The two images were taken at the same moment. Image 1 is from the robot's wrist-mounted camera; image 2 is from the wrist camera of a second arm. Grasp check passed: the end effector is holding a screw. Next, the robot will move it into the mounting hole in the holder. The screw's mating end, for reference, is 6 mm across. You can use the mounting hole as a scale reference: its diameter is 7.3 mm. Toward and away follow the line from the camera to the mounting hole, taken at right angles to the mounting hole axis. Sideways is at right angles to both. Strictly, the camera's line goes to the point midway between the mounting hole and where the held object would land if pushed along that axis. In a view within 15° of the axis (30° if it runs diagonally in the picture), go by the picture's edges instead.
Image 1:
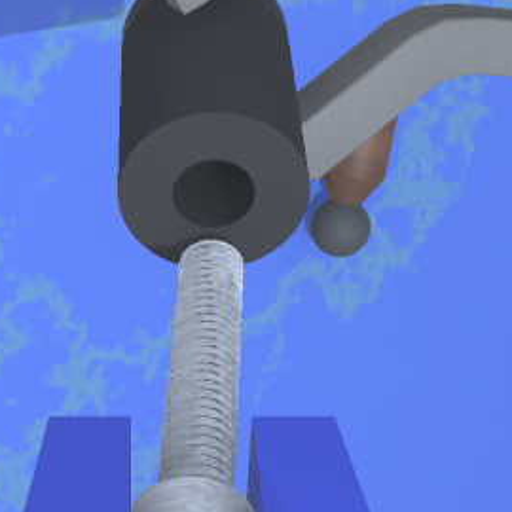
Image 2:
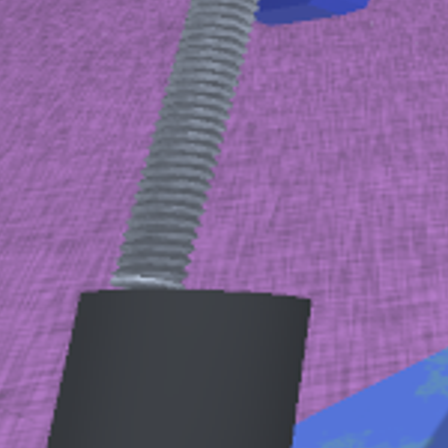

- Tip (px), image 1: (212, 263)
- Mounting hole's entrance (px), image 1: (213, 194)
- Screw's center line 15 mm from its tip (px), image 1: (204, 374)
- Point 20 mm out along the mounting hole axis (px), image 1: (222, 344)
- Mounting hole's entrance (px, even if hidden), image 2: (199, 298)
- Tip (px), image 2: (146, 288)
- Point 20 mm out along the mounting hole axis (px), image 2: (243, 52)
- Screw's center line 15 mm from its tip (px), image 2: (195, 110)
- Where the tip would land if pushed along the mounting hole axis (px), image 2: (144, 301)
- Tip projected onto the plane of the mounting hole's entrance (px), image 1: (211, 256)

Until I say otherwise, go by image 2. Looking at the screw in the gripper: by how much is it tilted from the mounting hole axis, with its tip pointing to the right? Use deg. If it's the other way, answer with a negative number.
-4

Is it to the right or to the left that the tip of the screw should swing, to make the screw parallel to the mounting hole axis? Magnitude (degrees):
4° right

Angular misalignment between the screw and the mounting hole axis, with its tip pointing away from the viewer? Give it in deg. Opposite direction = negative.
-2

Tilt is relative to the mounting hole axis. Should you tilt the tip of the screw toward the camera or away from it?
away

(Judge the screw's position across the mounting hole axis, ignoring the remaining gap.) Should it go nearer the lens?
Yes

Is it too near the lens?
No

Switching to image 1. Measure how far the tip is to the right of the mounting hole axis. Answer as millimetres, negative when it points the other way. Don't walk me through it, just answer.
-0.5

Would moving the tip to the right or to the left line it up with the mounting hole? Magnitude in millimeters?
0.5 mm right

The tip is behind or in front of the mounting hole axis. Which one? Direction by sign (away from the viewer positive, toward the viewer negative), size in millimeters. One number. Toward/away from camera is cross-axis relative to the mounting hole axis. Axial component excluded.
7.0

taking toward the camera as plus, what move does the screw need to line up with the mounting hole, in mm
+7.0 mm
